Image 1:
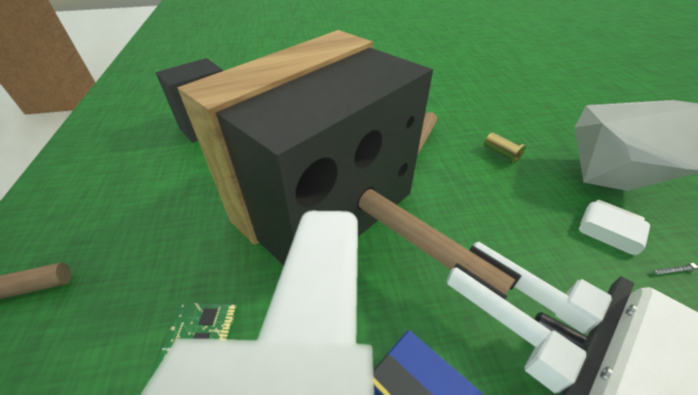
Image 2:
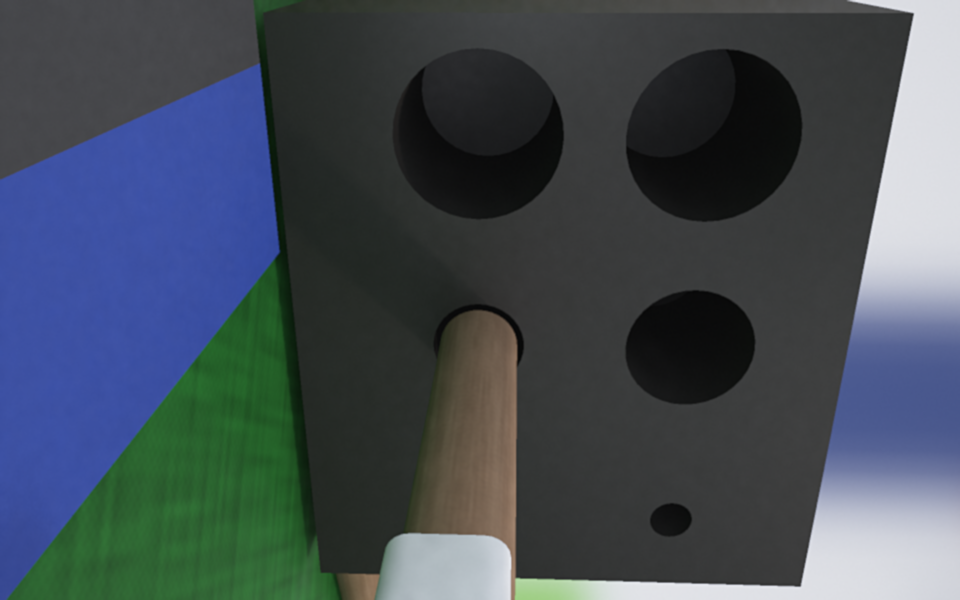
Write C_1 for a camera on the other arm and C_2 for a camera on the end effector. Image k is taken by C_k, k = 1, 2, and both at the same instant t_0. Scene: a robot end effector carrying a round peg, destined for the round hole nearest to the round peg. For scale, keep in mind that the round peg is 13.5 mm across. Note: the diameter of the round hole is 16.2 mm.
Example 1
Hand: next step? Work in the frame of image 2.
It's lined up and straight, so push it straight in.
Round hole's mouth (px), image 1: [366, 198]
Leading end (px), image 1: [366, 198]
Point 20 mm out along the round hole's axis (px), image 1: [391, 215]
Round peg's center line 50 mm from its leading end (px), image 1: [434, 243]
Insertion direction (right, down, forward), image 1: [-0.71, -0.49, 0.50]
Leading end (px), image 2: [478, 345]
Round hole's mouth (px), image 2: [478, 345]
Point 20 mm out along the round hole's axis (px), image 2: [472, 403]
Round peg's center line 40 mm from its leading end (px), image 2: [465, 480]
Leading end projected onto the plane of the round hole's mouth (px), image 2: [478, 344]
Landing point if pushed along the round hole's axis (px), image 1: [365, 198]
